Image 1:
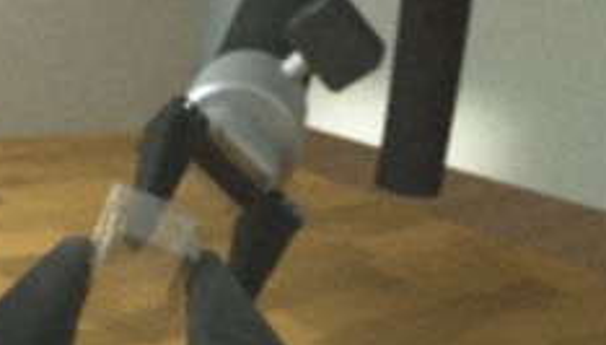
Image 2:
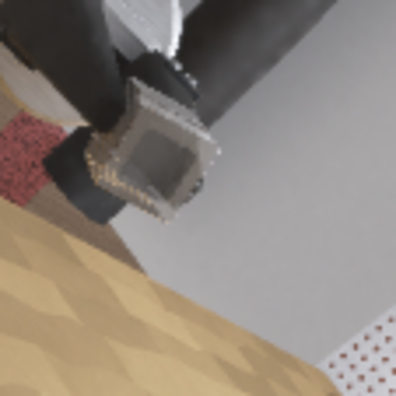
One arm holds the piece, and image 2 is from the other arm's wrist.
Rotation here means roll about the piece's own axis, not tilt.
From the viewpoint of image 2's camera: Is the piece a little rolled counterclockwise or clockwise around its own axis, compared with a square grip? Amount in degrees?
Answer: counterclockwise, 15°

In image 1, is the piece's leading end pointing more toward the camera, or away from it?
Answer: away

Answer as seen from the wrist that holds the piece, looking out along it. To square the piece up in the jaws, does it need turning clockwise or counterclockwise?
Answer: counterclockwise

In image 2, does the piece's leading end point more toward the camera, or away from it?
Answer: toward

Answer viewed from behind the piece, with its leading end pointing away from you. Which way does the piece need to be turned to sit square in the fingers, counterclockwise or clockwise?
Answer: counterclockwise

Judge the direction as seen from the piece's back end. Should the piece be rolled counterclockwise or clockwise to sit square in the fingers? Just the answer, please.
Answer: counterclockwise
